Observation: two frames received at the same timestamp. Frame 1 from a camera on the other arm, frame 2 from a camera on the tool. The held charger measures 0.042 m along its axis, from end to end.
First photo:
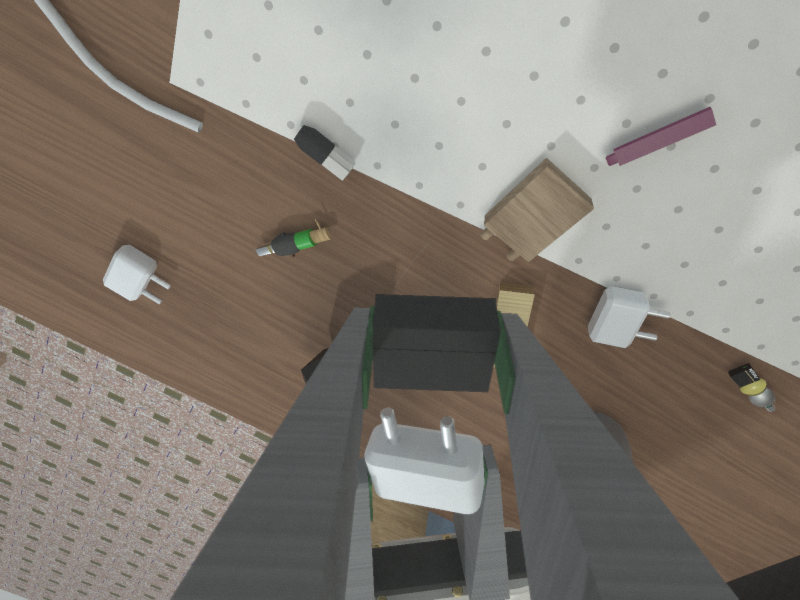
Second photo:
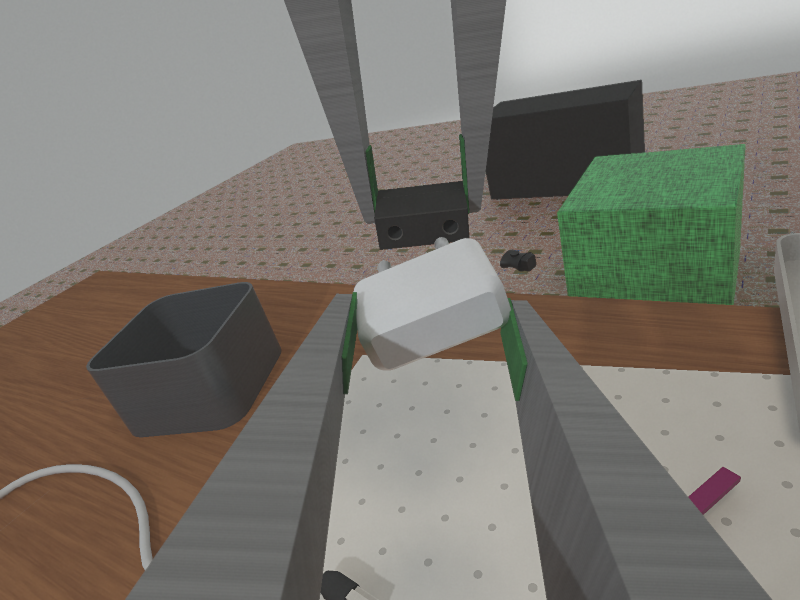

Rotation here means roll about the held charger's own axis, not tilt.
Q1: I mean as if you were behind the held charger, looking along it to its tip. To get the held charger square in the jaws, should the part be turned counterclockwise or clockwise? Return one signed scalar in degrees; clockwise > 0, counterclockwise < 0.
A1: +23

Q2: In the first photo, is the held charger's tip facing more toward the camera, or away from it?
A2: toward

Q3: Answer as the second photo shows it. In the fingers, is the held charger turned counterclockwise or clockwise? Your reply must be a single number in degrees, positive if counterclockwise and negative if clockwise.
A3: +23

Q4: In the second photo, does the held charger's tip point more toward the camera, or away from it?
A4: away

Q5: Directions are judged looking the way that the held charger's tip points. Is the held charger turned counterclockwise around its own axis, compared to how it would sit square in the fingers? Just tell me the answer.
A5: yes
